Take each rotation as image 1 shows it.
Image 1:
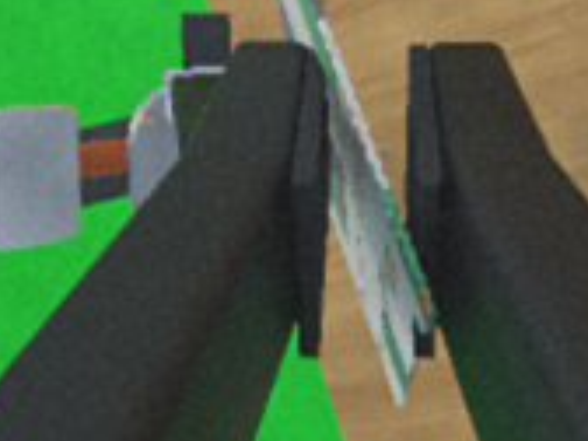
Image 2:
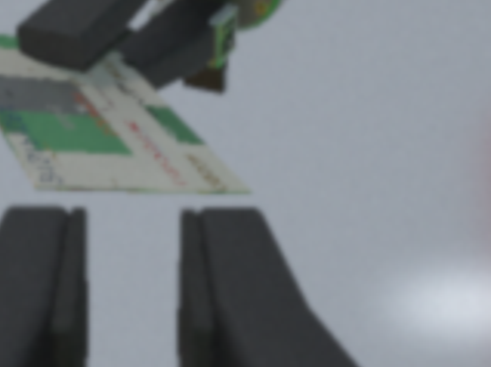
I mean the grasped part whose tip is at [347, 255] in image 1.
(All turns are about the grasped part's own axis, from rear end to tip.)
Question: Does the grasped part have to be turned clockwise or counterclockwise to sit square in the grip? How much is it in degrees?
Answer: Clockwise, 20 deg
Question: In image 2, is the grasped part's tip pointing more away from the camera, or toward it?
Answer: Toward
